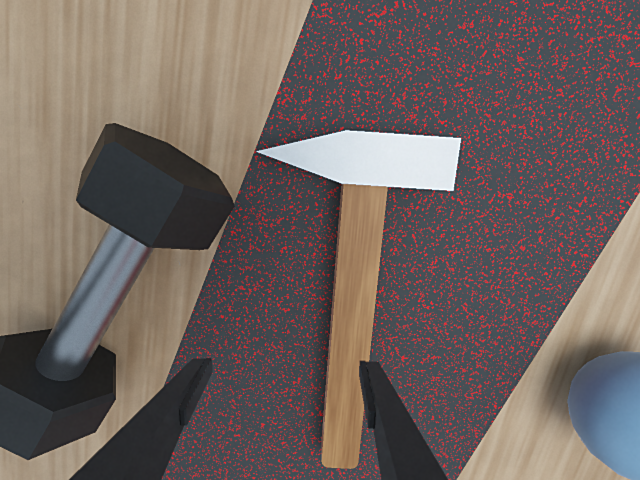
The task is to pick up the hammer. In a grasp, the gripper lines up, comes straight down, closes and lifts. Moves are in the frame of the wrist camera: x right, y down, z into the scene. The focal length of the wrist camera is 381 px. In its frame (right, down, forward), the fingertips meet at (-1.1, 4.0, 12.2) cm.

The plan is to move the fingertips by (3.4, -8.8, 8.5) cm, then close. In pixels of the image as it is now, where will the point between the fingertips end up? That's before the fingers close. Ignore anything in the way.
(361, 152)

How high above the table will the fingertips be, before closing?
0.7 cm

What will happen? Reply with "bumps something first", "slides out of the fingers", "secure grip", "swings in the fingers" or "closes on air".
bumps something first
